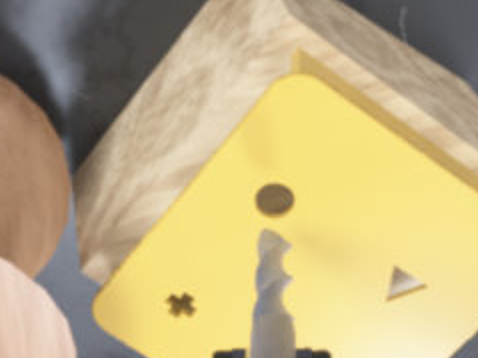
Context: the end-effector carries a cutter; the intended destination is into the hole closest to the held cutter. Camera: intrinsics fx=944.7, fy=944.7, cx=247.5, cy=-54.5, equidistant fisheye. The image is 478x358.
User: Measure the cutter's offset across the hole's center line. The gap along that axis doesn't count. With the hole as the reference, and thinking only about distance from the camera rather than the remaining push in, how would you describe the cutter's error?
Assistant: Further from the camera than the target
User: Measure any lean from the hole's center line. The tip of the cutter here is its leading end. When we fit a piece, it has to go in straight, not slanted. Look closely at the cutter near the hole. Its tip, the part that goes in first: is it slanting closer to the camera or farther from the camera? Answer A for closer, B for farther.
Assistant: B
